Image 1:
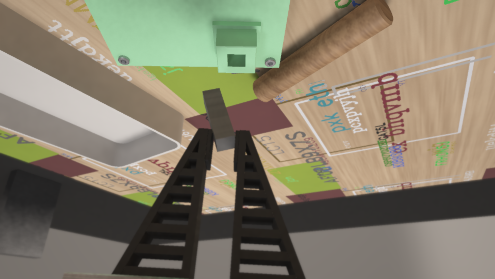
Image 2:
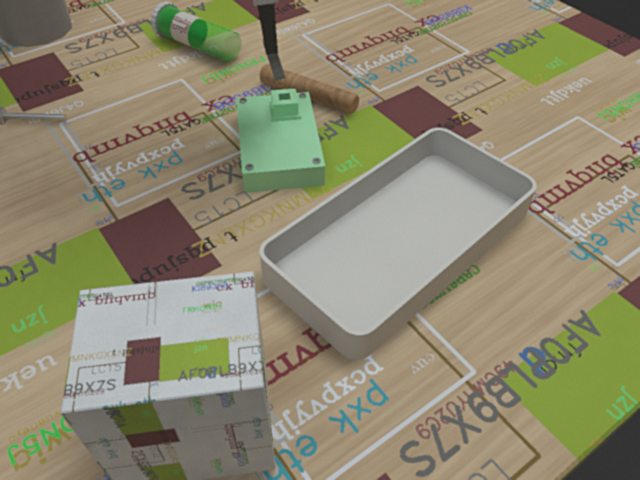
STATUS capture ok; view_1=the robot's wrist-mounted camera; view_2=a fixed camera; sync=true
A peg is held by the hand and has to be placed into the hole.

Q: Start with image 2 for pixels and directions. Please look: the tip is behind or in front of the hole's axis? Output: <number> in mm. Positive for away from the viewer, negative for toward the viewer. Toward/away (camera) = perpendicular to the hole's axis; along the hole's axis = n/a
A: -10.9
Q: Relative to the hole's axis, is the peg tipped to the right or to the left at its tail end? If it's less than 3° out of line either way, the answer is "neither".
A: Left
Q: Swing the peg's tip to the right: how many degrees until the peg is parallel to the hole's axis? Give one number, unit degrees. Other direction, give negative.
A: -15
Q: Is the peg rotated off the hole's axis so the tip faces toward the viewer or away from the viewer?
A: Toward
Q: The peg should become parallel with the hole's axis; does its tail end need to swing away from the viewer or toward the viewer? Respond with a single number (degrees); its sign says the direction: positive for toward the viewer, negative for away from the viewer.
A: 15
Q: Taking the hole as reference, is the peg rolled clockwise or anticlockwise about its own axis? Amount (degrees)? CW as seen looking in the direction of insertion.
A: 0°
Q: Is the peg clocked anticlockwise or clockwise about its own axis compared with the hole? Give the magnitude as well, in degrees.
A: 0°
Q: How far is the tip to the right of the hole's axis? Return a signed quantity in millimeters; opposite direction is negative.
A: -2.5
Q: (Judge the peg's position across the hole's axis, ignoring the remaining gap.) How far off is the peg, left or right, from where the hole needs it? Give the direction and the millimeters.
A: 2.5 mm left
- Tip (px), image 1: (211, 95)
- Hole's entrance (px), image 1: (236, 60)
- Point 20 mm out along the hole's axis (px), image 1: (235, 94)
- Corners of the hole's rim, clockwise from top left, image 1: (227, 54), (245, 54), (245, 66), (227, 66)
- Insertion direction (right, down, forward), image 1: [0.01, -0.89, 0.45]
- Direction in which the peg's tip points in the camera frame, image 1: [-0.26, -0.74, 0.63]
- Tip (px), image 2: (280, 78)
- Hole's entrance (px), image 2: (284, 96)
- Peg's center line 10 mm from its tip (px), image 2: (276, 65)
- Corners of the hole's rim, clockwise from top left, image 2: (278, 93), (289, 92), (290, 99), (279, 100)
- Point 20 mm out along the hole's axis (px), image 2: (283, 73)
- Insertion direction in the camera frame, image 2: [0.00, 0.66, 0.75]
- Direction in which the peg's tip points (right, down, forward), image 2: [0.27, 0.79, 0.55]
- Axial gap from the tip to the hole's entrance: 23.1 mm
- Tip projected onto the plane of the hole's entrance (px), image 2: (281, 104)
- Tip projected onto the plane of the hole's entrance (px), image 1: (214, 56)
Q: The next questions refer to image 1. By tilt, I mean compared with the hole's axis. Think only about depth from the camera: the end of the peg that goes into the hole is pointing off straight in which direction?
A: Away from the camera
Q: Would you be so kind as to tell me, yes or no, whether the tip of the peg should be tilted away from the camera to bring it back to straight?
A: No
